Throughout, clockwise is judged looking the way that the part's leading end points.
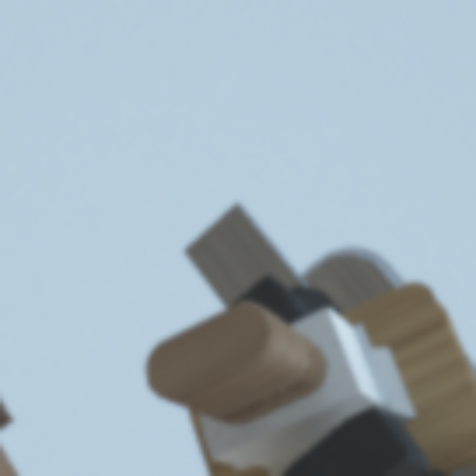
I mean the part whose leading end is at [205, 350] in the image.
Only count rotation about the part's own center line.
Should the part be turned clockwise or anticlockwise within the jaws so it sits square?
clockwise
